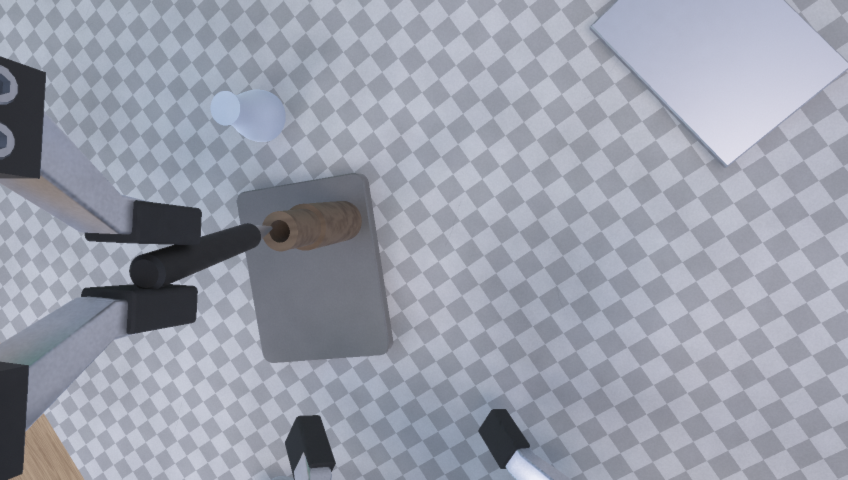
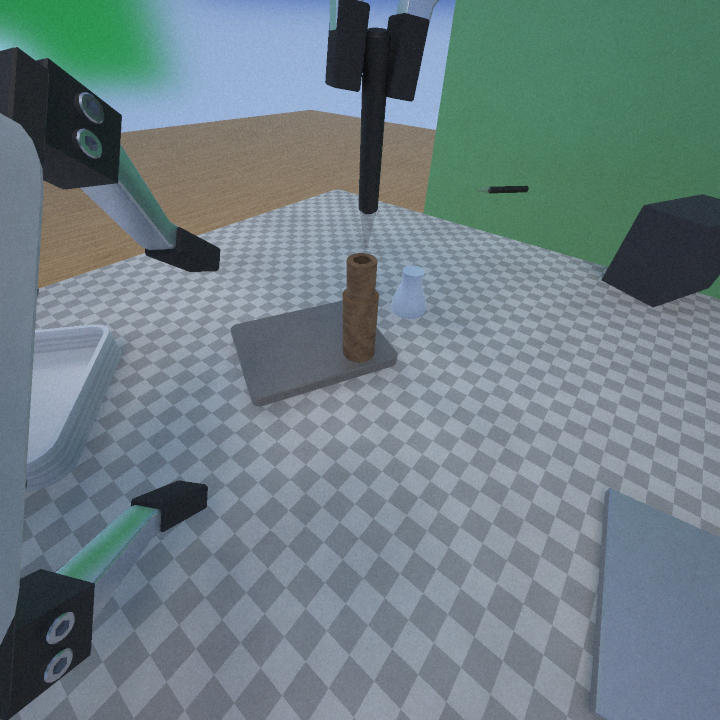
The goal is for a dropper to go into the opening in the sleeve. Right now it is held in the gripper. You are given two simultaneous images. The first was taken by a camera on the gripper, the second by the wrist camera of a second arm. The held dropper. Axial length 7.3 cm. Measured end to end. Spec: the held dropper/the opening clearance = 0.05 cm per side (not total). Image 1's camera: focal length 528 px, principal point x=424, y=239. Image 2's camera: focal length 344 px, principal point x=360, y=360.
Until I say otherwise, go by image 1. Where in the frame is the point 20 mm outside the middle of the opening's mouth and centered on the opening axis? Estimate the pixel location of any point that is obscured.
x=247, y=236
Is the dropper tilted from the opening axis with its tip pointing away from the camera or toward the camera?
Away
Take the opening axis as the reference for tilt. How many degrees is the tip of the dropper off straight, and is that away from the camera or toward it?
10°, away from the camera
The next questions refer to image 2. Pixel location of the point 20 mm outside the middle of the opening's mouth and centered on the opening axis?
x=363, y=216
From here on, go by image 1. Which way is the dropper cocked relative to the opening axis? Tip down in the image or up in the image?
Up
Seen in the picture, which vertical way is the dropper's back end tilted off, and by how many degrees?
Down, 4°
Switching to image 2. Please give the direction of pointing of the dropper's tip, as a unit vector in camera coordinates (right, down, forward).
[-0.03, 0.60, 0.80]
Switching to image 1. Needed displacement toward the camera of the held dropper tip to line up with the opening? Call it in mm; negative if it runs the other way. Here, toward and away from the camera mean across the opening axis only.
-0.3
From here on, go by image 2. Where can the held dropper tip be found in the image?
x=366, y=247
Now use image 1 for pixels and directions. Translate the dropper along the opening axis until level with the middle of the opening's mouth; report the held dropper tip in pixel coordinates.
x=279, y=226
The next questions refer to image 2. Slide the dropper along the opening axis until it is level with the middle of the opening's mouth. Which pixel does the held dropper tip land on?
x=365, y=259
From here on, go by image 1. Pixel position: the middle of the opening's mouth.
x=279, y=231
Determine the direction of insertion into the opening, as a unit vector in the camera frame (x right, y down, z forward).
[0.25, -0.10, 0.96]
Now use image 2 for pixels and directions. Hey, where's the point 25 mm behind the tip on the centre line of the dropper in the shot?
x=368, y=193
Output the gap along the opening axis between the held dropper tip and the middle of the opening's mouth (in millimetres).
6.1 mm
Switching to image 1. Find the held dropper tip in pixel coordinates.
x=270, y=228
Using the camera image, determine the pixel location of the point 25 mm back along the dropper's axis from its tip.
x=240, y=239
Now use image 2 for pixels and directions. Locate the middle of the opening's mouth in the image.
x=362, y=259
